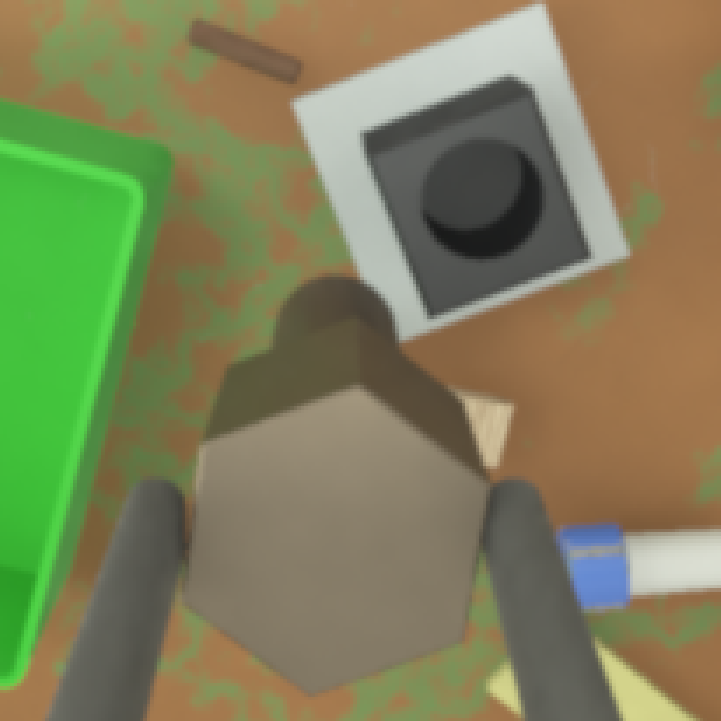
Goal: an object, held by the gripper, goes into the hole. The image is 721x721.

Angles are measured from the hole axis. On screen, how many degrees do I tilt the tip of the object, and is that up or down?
2°, up
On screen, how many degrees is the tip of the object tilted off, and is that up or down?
2°, down
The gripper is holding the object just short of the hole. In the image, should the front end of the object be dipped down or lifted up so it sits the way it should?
up
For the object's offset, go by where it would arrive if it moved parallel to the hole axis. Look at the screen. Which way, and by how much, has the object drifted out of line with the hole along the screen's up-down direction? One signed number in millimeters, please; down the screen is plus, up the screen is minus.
+29 mm
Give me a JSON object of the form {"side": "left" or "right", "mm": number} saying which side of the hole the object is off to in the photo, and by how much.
{"side": "left", "mm": 34}
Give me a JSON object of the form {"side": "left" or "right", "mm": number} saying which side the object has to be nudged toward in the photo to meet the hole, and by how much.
{"side": "right", "mm": 34}
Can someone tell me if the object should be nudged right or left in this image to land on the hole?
It should be nudged right.
